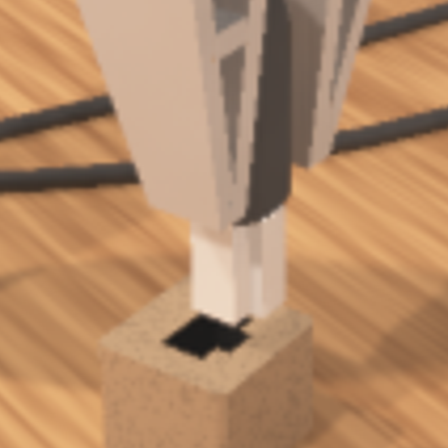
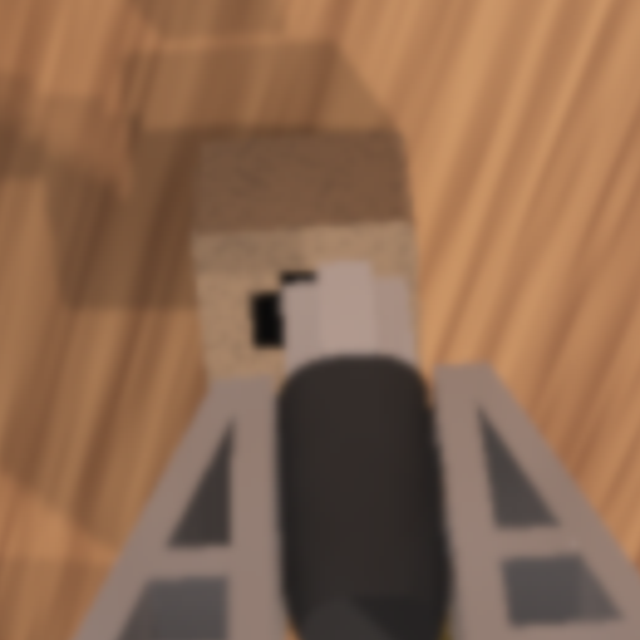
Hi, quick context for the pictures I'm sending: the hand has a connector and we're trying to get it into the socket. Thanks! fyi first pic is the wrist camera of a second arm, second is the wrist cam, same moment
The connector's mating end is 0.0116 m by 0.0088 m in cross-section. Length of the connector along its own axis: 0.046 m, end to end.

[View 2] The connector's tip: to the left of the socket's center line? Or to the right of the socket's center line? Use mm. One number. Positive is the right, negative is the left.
3.6
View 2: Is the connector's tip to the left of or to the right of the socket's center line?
right
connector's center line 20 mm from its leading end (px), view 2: (355, 437)
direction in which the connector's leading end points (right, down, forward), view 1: [0.01, 0.90, 0.44]
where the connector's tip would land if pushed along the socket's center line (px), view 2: (342, 247)
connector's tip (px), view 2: (346, 308)
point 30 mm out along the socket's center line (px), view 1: (204, 140)
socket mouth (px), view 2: (310, 318)
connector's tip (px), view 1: (239, 297)
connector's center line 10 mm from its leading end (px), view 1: (238, 233)
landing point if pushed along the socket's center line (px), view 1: (240, 363)
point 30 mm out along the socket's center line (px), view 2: (317, 507)
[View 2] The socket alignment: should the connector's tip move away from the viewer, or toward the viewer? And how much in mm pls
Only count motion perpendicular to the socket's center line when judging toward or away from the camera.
8.3 mm away
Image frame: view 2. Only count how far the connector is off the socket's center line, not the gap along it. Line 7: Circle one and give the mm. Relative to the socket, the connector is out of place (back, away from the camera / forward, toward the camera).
Forward, toward the camera, 8.3 mm
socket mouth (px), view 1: (207, 330)
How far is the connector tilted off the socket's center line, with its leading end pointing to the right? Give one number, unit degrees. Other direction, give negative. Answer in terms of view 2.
0
